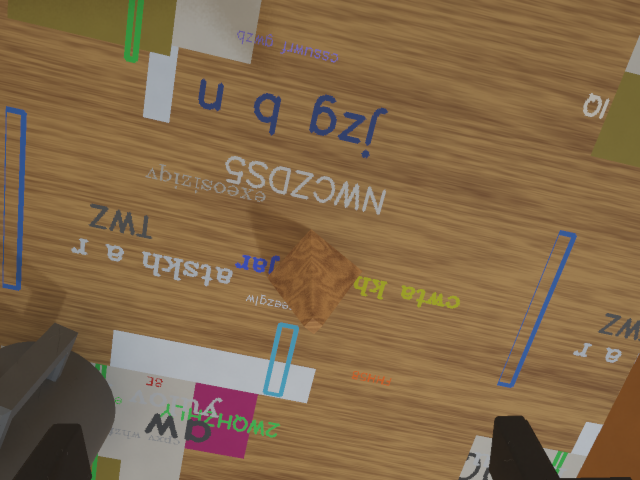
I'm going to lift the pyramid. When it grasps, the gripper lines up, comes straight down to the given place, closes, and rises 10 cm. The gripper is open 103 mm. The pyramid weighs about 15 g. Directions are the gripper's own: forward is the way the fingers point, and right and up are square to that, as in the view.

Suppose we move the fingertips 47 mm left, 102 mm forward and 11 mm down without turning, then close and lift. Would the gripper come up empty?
Yes

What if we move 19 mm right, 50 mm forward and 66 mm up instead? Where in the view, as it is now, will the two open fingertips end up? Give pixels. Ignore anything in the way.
(181, 154) and (523, 147)

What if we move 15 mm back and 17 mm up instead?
(44, 440) and (520, 432)

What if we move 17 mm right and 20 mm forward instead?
(175, 399) and (528, 393)

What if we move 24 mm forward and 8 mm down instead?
(125, 414) and (464, 408)

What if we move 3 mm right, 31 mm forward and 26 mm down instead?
(149, 445) and (463, 440)
